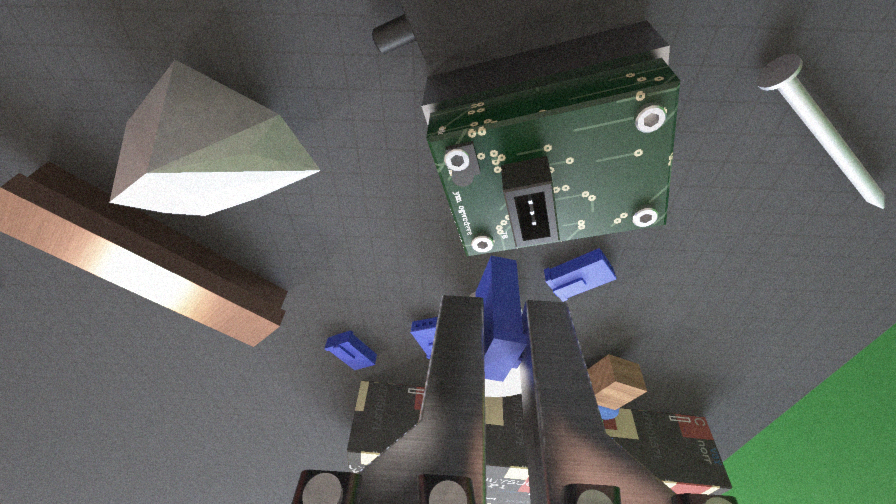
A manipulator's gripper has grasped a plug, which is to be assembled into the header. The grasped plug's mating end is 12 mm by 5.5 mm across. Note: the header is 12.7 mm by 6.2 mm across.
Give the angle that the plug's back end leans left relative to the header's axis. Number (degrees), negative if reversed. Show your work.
Tip at (495, 275)
20 mm back along its center line: (498, 355)
If it were straight, that would be at (498, 355)
The difference has a component of 0.0 px right
At about 5.44 px/mm, that's 0.0 / 5.44 = 0.0 mm
Its back end leans asin(0.0 / 20) = 0° that way
Answer: 0

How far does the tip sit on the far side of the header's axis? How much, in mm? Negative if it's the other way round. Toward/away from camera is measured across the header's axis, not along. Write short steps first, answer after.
Tip at (495, 275), header at (533, 217)
Gap along the axis ≈ 7.5 mm
Pushed straight in, it lands at (494, 251)
Its miss has a component of 30.3 px away from the camera
Scale that way ≈ 3.34 px/mm
Offset = 30.3 / 3.34 = 9.1 mm
Answer: 9.1

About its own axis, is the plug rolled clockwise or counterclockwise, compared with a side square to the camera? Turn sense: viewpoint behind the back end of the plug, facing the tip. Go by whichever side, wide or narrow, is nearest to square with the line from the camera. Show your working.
Across its tip, its midline runs from (483, 273) to (507, 277)
Square to the camera, that would run from (482, 276) to (507, 275)
So it's rolled about 19° clockwise
Answer: Clockwise

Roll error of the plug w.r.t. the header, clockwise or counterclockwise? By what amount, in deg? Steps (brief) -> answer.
Across its tip, its midline runs from (483, 273) to (507, 277)
Matched to the header, that would run from (482, 277) to (507, 273)
So it's rolled about 28° clockwise
Answer: 28 deg clockwise

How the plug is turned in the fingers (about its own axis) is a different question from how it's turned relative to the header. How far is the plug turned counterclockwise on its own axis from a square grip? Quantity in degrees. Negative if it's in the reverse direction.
-11
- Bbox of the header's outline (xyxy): [513, 191, 550, 241]
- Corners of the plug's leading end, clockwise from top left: (491, 254), (516, 259), (499, 295), (475, 290)
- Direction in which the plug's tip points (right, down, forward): [0.05, -0.70, 0.71]
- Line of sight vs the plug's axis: 48 deg
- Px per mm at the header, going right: 4.8
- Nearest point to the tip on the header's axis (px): (536, 241)
